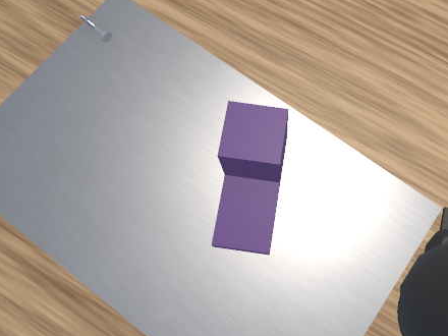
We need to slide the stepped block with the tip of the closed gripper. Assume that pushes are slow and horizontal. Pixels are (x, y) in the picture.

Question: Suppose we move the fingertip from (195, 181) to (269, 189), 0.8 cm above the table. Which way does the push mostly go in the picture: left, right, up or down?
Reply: right

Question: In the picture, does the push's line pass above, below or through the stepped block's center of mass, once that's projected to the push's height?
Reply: Below it

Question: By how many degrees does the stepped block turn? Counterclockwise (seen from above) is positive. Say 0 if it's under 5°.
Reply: 45
